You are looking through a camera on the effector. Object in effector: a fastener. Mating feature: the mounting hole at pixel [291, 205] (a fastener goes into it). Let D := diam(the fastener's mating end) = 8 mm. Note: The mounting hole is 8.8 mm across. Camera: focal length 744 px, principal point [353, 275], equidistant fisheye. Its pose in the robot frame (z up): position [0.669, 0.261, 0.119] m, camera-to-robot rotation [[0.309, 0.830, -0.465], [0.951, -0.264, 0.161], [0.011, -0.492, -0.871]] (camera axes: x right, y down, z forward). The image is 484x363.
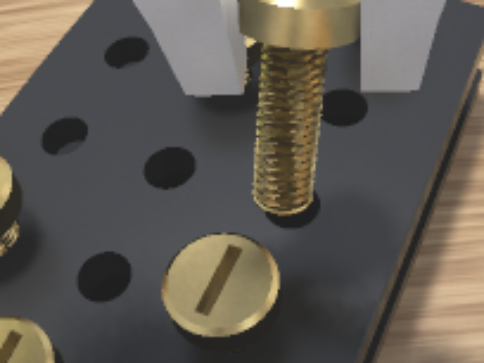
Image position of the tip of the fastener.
[282, 199]

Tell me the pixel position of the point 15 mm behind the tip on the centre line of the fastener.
[290, 98]

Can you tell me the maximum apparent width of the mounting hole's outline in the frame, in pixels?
57

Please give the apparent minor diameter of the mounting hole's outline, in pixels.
46

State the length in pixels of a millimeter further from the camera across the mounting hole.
5.3

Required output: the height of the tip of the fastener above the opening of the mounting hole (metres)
0.0135

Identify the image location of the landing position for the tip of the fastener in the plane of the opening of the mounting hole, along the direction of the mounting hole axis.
[288, 251]

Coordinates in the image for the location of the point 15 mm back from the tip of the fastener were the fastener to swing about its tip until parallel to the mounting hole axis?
[273, 125]

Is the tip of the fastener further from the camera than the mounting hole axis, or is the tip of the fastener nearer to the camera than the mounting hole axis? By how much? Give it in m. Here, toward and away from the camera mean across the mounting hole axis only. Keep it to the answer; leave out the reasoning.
0.0083 m nearer

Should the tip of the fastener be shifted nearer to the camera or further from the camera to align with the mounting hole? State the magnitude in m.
0.0083 m further

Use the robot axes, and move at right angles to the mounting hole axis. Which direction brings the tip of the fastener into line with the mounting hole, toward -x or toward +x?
-x

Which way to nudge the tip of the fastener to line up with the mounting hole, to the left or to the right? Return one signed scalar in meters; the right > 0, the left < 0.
0.0013

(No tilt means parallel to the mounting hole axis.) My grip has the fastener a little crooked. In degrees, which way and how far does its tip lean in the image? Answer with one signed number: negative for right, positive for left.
9°

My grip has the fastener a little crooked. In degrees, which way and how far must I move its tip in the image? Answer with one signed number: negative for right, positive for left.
-9°

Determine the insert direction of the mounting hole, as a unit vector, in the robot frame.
[0.00, 0.00, -1.00]

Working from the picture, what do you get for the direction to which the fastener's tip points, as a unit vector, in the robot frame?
[0.29, -0.21, -0.93]

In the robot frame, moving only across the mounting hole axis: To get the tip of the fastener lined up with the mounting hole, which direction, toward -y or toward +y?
+y

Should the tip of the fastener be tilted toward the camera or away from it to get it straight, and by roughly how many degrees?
Away from the camera, 19°

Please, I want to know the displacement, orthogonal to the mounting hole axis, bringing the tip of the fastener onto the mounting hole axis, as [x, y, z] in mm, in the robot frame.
[-8.0, 2.7, 0.0]
